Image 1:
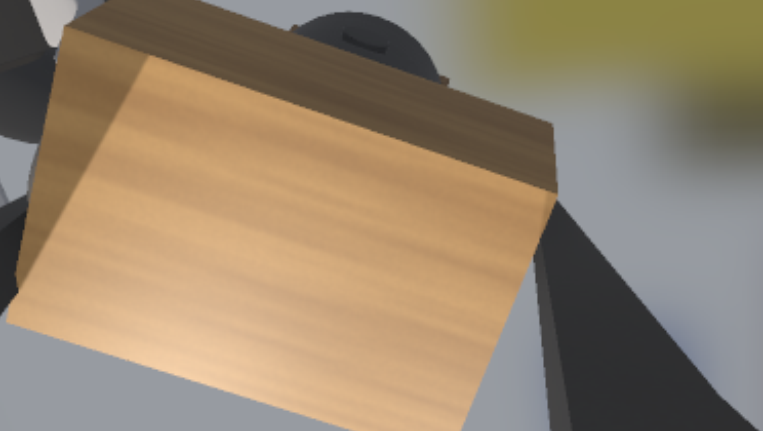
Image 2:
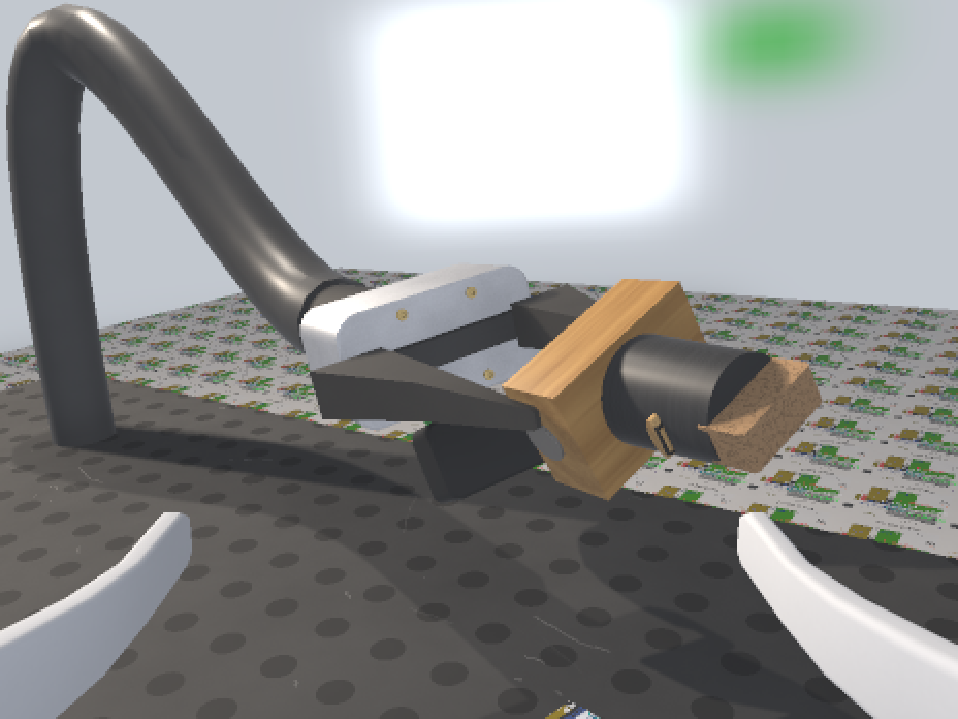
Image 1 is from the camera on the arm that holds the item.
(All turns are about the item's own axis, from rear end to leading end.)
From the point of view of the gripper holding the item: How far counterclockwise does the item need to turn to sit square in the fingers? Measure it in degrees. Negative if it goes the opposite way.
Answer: +19

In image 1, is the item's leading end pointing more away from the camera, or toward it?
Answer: away
